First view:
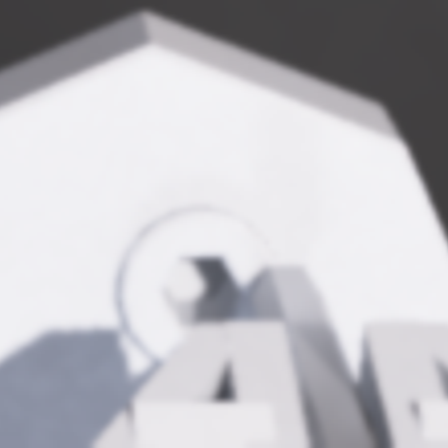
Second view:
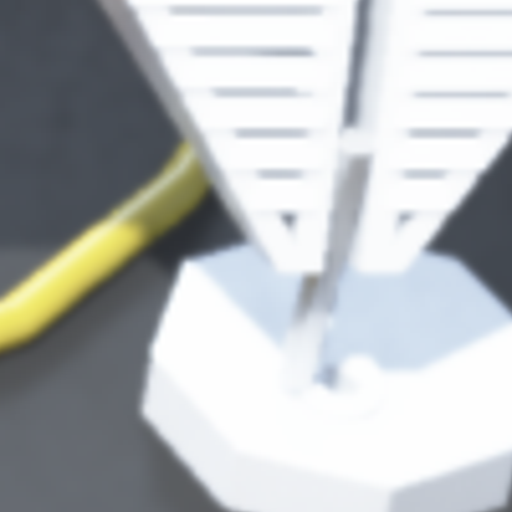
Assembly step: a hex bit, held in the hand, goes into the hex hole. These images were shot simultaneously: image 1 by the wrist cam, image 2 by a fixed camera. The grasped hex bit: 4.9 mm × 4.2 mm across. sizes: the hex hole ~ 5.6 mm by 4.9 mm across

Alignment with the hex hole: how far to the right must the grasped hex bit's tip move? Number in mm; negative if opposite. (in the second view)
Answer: 5.4

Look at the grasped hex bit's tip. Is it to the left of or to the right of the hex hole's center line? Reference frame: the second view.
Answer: left

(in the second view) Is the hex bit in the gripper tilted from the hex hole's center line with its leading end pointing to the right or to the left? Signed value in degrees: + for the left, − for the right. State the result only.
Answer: 2.4

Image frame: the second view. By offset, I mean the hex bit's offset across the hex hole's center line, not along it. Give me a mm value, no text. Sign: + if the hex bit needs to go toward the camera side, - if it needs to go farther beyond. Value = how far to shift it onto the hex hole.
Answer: -1.9

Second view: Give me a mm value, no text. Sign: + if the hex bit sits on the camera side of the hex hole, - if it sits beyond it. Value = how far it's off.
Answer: 1.9

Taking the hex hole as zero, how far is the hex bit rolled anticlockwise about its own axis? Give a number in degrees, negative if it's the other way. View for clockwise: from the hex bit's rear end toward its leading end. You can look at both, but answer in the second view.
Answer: 0.0

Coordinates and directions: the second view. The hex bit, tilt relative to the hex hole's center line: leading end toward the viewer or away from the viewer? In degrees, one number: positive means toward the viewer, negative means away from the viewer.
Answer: -3.2
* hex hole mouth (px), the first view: (202, 294)
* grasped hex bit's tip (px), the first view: (287, 294)
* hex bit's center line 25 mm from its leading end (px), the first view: (331, 427)
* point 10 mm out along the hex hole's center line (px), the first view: (215, 352)
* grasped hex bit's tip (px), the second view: (294, 380)
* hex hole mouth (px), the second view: (341, 381)
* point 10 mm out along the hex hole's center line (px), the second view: (355, 317)
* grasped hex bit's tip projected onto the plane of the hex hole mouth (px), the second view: (294, 382)
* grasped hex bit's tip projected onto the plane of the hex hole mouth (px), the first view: (286, 292)
